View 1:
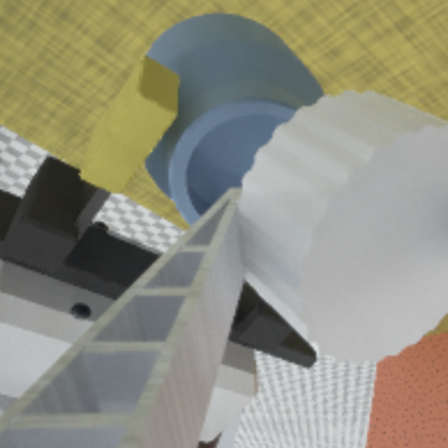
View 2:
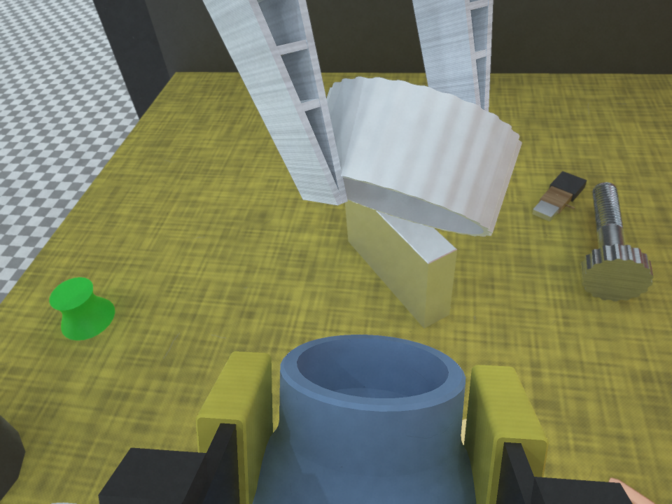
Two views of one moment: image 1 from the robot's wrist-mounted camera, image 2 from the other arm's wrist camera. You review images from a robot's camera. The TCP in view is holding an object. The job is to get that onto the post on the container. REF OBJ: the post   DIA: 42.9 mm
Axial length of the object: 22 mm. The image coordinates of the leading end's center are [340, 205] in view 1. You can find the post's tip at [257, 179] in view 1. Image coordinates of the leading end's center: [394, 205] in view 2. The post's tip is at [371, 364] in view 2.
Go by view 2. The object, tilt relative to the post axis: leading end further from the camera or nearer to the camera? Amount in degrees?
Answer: 13° nearer

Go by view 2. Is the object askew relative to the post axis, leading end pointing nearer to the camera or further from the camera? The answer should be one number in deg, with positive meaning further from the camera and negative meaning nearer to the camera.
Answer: -13

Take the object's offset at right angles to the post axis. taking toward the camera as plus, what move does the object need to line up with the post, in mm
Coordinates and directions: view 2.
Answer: +14.8 mm

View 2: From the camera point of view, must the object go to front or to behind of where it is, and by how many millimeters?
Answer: To front, 14.8 mm

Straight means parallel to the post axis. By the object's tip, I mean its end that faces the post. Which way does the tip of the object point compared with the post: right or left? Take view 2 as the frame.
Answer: Left

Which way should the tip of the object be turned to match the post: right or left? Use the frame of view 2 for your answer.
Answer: Right
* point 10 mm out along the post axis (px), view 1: [263, 196]
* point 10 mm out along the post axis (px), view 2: [374, 323]
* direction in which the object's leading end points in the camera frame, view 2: [-0.32, 0.95, -0.01]
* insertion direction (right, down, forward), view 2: [-0.03, 0.98, 0.18]
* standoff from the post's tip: 36.0 mm
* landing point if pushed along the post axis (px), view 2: [386, 343]
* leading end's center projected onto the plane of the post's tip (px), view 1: [301, 141]

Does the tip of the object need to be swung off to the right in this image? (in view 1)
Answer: Yes.

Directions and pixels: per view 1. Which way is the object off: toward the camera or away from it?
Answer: Toward the camera, 4.4 mm.

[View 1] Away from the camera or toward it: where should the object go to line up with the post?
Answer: Away from it

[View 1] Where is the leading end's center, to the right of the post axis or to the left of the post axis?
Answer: right

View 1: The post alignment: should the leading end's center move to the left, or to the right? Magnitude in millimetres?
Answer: 14.5 mm left
